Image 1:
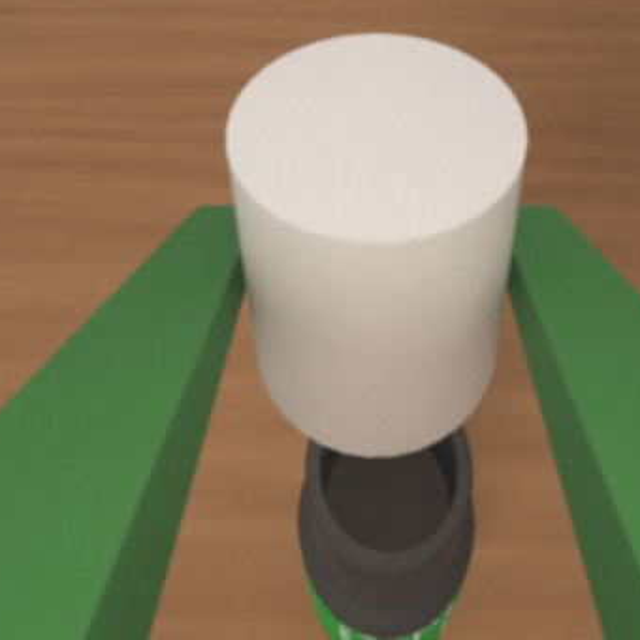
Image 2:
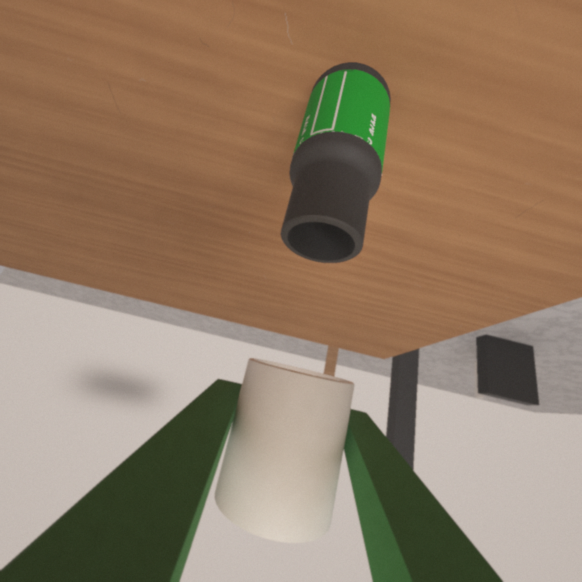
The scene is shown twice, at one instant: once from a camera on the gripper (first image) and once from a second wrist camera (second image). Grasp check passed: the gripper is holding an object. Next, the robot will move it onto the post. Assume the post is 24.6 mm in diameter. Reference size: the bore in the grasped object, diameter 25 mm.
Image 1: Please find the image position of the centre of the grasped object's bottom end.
(376, 324)

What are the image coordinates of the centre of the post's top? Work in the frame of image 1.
(388, 462)

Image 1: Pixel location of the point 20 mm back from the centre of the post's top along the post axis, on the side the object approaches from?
(391, 410)

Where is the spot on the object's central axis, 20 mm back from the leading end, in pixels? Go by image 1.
(376, 201)

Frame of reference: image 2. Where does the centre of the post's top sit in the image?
(320, 243)

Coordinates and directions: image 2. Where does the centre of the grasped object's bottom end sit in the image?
(301, 369)

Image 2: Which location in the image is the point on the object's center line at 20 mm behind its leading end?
(283, 452)

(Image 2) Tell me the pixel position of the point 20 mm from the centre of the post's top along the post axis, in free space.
(307, 305)

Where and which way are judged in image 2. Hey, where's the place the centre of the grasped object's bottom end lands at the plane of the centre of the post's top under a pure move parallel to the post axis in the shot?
(324, 250)

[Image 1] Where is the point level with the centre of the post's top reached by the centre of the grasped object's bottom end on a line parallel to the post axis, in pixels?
(374, 435)

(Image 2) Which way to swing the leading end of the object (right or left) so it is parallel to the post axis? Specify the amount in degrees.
1° left

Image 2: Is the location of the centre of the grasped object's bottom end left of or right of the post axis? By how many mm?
2 mm right

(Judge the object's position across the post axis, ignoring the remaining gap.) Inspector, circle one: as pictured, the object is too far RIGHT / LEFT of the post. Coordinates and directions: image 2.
Right

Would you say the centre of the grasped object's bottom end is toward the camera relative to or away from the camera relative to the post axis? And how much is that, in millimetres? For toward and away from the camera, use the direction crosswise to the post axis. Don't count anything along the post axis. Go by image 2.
4 mm away

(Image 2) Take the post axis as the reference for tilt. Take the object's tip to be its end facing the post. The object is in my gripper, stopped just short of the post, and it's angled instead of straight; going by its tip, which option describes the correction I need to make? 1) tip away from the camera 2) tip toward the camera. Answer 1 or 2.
1

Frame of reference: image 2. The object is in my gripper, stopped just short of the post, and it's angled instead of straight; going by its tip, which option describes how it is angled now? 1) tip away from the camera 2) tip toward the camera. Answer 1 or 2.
2
